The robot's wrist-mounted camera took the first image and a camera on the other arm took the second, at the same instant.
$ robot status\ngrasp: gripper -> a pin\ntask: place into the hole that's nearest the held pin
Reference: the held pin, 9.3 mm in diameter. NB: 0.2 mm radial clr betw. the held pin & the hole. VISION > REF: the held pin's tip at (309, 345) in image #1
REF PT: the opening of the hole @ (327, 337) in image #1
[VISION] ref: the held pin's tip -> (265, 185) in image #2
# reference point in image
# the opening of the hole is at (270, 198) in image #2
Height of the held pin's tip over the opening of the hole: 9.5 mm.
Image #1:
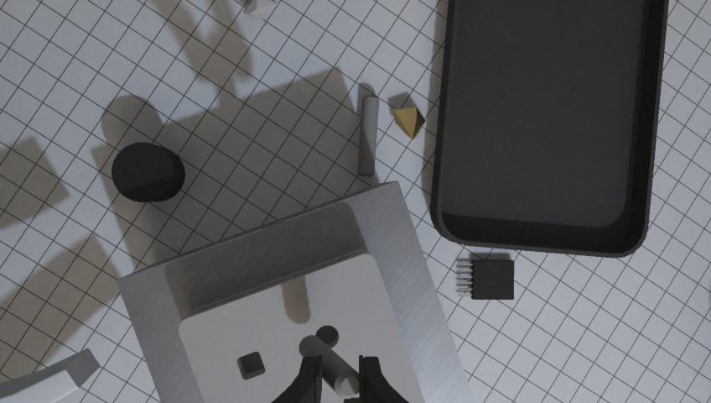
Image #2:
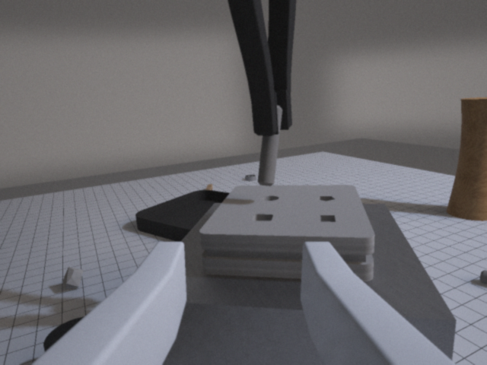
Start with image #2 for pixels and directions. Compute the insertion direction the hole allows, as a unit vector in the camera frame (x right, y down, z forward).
[0.06, 0.97, 0.24]

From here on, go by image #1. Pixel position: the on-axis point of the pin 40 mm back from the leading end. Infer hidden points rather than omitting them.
(345, 381)

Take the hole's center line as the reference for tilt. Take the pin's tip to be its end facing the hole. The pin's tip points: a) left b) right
a

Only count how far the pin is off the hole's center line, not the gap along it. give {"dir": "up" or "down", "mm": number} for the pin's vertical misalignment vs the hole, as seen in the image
{"dir": "down", "mm": 1}

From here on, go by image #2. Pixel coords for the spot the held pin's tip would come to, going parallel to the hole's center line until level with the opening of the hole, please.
(266, 201)

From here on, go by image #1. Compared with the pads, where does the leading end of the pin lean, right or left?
Left

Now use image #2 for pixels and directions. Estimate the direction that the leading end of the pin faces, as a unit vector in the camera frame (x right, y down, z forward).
[-0.11, 0.99, 0.01]

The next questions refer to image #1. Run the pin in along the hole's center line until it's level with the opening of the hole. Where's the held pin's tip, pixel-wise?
(309, 339)

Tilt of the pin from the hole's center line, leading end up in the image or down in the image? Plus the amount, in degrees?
Up, 1°

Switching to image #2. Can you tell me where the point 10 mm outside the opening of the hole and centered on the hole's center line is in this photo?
(270, 181)

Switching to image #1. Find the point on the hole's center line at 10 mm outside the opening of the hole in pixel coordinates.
(328, 343)

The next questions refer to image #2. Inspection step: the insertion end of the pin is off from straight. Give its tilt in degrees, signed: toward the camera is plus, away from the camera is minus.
14°
